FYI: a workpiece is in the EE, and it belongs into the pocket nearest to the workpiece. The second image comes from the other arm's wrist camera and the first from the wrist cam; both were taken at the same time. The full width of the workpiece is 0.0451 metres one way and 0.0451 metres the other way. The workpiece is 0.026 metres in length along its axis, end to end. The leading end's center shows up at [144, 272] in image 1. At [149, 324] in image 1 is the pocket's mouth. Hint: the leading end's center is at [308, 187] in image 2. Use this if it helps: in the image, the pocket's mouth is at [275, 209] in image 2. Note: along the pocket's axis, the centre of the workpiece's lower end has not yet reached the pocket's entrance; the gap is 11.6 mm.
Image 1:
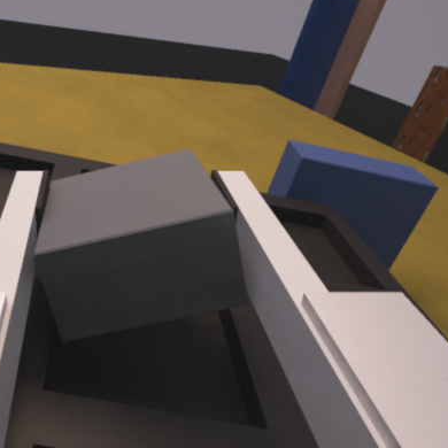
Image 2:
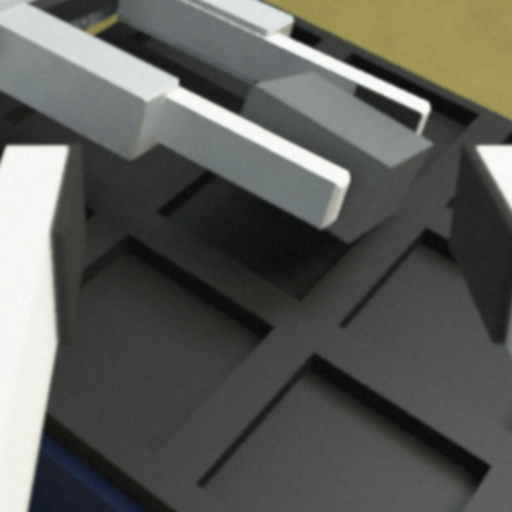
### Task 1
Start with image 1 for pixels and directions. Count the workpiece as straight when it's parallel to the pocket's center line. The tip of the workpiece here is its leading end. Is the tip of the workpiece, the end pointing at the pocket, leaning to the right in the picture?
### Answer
Yes

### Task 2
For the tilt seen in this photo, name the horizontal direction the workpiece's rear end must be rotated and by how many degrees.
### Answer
Right, 25°

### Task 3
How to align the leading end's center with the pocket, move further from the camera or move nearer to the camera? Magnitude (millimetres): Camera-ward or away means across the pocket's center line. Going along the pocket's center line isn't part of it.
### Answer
6 mm nearer

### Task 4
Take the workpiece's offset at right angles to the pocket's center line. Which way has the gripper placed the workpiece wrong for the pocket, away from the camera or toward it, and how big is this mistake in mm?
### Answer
Away from the camera, 6 mm.

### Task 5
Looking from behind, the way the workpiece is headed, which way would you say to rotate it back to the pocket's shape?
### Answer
Clockwise.

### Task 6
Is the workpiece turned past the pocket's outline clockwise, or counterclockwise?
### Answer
counterclockwise

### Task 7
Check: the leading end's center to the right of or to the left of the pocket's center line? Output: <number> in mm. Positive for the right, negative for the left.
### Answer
-6
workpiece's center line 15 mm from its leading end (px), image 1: [132, 227]
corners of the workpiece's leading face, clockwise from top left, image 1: [73, 249], [202, 221], [246, 305], [65, 341]
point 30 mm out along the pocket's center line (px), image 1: [177, 237]
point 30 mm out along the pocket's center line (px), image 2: [290, 135]
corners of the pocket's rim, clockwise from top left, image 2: [154, 211], [253, 132], [391, 207], [300, 302]
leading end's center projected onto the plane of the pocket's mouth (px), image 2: [302, 215]
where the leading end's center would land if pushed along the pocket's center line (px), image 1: [135, 303]

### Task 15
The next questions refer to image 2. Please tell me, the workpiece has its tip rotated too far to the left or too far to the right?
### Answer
Too far to the left.

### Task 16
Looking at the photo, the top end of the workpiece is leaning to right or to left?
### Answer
right
